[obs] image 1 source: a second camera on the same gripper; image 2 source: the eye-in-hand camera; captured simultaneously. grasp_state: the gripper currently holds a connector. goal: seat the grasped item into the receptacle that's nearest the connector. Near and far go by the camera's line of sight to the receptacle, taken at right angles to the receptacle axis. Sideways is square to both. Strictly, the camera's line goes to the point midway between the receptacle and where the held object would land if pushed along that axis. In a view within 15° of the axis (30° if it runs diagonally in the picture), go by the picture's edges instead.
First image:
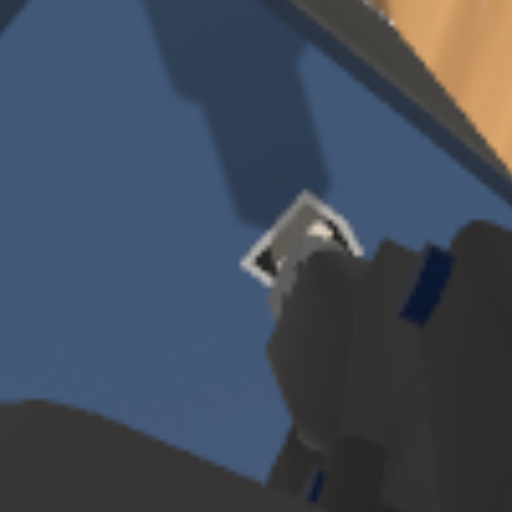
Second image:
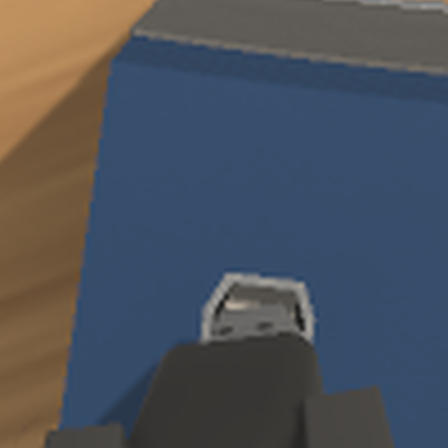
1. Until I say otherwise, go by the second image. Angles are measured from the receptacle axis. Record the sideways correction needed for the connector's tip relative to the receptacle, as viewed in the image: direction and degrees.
Left, 2.9°
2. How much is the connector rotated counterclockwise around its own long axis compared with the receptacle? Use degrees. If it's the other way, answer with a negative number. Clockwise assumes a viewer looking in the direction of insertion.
18.0
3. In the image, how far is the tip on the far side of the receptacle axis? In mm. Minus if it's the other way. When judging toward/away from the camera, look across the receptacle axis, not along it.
0.1
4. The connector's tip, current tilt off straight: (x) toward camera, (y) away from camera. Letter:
x
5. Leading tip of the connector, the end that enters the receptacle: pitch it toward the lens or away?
Away
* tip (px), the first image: [314, 274]
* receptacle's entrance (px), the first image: [306, 252]
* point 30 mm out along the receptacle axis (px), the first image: [376, 396]
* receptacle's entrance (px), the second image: [258, 323]
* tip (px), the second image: [258, 341]
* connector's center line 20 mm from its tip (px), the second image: [235, 433]
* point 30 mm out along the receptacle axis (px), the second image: [245, 439]
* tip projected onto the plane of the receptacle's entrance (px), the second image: [260, 325]
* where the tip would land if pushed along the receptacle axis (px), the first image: [304, 253]
